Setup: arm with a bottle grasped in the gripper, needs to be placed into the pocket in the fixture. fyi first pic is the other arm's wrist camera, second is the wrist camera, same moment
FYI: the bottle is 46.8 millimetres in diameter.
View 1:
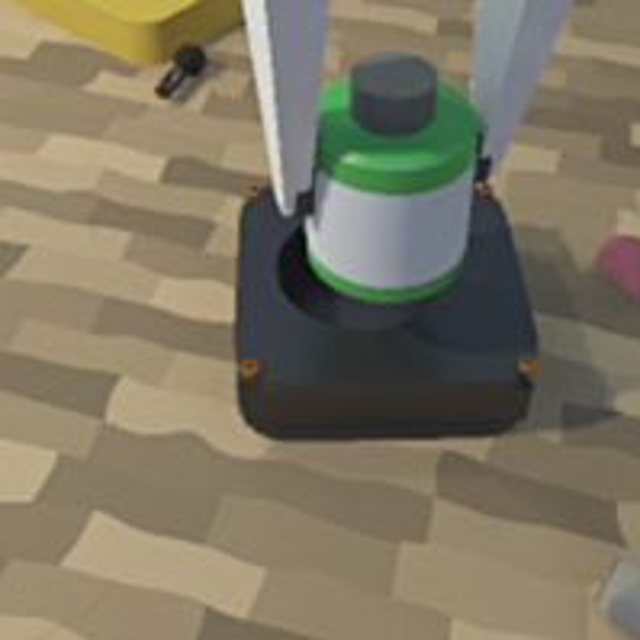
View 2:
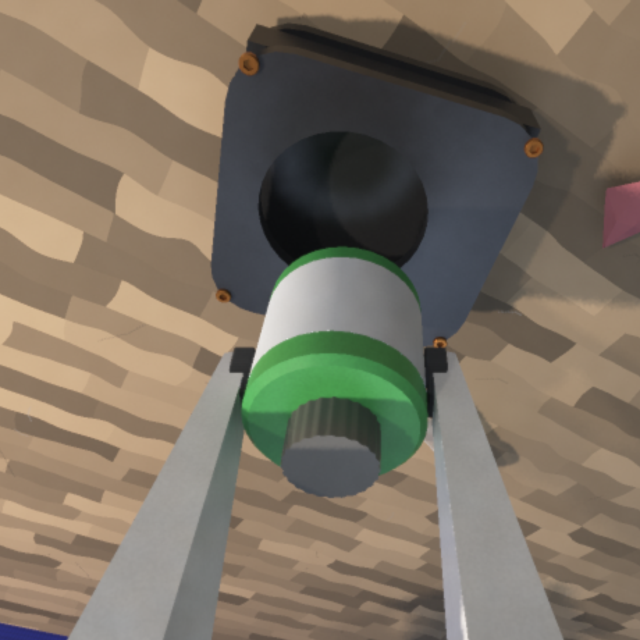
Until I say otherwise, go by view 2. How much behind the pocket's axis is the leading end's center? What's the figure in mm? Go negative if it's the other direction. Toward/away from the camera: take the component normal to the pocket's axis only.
18
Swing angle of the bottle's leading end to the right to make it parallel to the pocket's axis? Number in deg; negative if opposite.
-1
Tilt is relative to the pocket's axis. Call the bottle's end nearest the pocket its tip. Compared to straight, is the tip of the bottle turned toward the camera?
No
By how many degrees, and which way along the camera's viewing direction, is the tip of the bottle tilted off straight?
2° away from the camera
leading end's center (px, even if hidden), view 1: [385, 251]
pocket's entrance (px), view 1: [358, 266]
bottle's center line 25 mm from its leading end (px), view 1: [388, 186]
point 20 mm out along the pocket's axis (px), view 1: [361, 222]
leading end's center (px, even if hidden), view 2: [346, 309]
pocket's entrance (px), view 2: [343, 216]
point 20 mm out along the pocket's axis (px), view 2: [340, 250]
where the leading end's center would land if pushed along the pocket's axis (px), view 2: [349, 265]
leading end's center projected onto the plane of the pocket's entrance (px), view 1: [381, 306]
